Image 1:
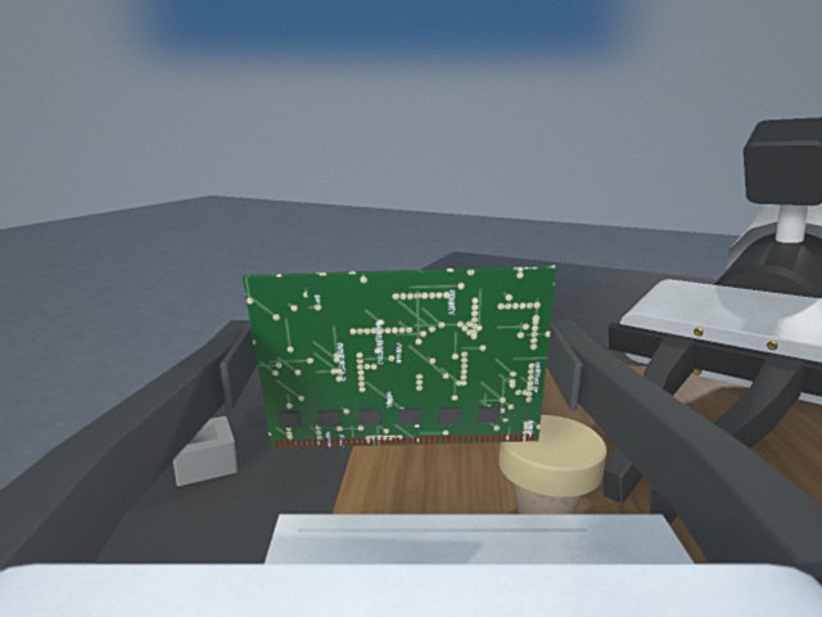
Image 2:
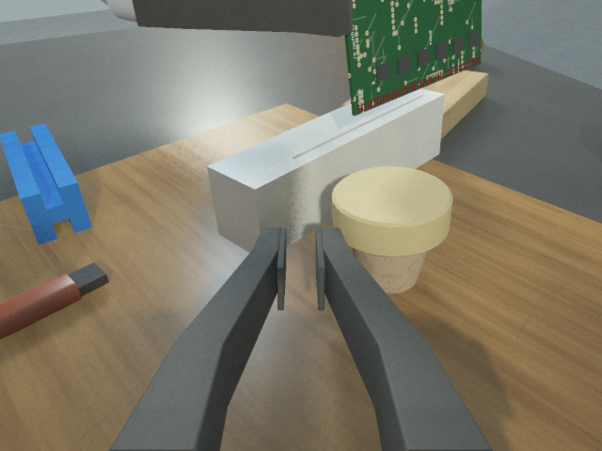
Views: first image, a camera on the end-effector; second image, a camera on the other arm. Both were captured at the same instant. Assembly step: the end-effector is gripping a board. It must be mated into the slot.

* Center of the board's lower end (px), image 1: (404, 443)
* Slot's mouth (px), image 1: (443, 530)
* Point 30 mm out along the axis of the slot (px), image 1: (445, 452)
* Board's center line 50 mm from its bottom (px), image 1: (400, 321)
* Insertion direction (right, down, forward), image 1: [0.00, 0.94, 0.33]
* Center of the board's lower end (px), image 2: (424, 86)
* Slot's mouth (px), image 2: (365, 123)
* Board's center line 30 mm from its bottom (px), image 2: (421, 15)
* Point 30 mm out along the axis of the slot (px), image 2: (366, 60)
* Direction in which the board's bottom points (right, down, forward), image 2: [0.14, 0.89, 0.44]
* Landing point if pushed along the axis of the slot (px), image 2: (421, 126)
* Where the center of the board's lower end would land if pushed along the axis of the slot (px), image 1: (404, 488)

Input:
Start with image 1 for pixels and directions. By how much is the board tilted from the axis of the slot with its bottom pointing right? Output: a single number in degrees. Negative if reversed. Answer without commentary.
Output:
1

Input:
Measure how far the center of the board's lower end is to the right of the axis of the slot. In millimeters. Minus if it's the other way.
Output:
-14

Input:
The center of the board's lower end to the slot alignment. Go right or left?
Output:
Right

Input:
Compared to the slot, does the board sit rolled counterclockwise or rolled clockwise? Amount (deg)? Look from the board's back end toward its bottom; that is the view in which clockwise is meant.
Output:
0°

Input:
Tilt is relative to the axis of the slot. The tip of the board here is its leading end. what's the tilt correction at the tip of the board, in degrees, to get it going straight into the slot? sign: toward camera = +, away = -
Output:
+8°

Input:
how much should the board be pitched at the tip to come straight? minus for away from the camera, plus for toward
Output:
+8°

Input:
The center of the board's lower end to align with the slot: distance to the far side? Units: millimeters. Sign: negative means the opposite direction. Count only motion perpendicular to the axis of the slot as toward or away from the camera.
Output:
-22

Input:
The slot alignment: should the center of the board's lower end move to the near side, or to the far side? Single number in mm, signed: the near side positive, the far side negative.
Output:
22

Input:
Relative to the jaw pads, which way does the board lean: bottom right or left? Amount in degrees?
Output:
Right, 2°
